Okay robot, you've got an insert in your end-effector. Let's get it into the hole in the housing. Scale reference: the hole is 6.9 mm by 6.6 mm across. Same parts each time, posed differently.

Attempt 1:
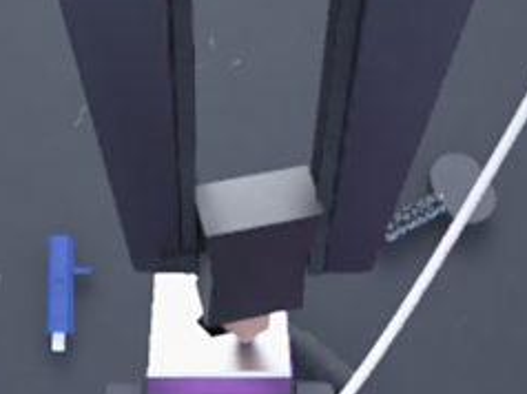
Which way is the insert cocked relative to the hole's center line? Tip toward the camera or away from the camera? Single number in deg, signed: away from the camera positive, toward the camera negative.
+12.3
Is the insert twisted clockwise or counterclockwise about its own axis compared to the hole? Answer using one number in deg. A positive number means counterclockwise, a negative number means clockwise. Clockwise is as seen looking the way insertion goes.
+13.9
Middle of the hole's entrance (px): [219, 320]

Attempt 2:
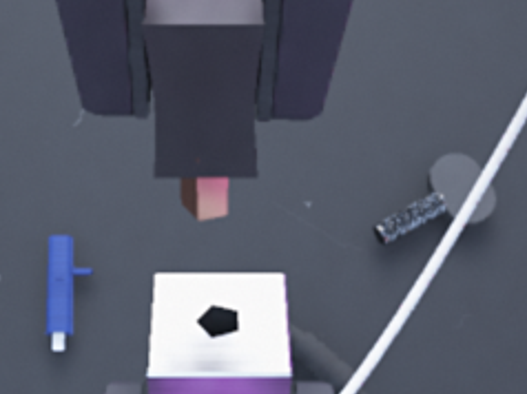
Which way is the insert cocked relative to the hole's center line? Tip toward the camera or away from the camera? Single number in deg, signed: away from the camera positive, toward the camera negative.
-0.5
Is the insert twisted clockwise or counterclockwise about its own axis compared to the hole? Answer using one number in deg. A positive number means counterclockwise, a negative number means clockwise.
0.0
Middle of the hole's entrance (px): [219, 320]

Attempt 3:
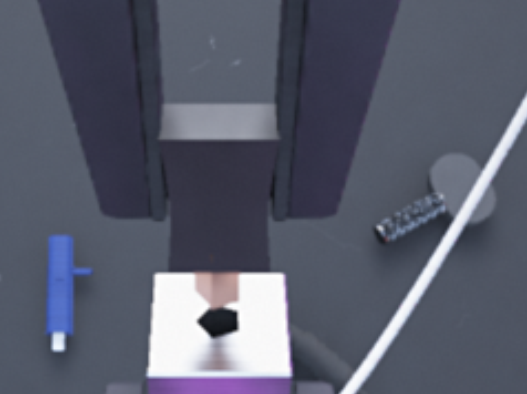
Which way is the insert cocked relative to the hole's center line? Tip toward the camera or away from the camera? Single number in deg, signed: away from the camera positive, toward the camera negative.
0.0
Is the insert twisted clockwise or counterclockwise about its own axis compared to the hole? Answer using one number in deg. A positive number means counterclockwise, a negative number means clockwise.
0.0
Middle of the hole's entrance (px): [219, 320]

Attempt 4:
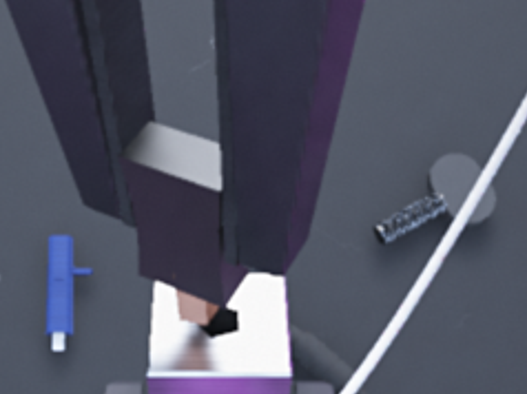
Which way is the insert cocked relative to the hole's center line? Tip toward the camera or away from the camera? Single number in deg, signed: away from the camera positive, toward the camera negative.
+3.2
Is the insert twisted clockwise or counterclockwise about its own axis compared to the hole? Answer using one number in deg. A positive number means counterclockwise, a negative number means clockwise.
-28.3
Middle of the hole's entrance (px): [219, 320]

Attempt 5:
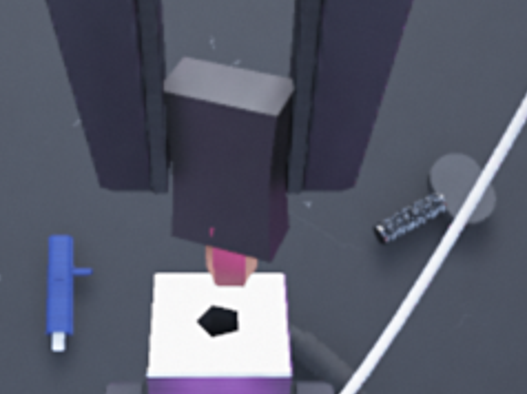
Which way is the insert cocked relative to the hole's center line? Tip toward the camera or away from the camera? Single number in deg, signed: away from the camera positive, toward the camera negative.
-0.3
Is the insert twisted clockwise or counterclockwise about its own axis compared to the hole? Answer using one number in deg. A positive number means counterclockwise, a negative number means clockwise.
-22.6
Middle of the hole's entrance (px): [219, 320]

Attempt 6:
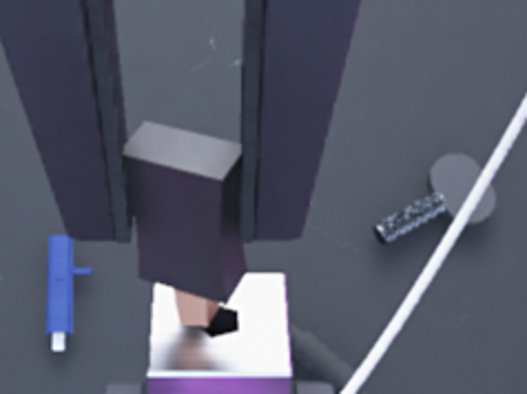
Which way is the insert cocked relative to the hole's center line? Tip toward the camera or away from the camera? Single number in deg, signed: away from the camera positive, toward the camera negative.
-0.6
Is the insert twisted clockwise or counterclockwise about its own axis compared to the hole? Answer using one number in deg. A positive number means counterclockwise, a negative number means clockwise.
-24.6
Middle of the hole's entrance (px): [219, 320]

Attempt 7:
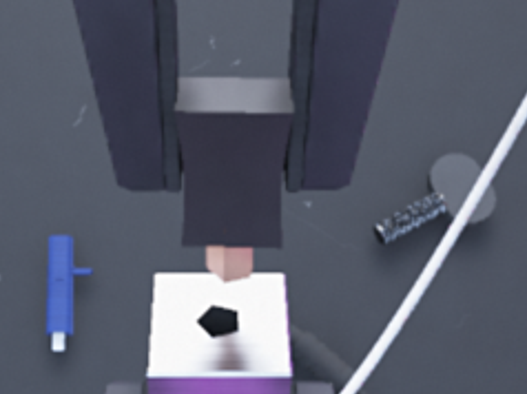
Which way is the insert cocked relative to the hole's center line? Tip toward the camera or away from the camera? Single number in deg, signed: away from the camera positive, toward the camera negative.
0.0
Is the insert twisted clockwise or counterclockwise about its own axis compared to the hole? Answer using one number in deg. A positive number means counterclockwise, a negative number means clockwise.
-1.8
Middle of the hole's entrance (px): [219, 320]

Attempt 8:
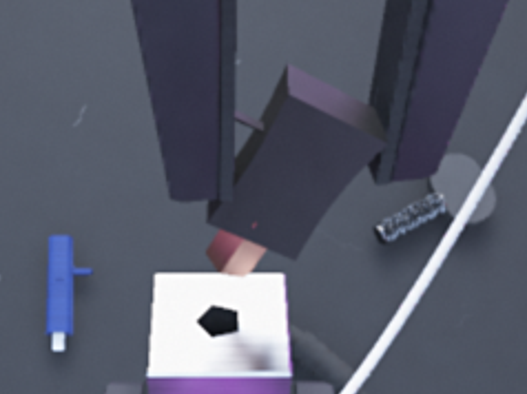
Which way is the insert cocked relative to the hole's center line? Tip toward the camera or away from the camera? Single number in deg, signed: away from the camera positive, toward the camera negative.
-2.3
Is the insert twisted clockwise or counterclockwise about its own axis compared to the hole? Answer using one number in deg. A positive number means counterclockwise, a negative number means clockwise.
-2.4
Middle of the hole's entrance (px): [219, 320]
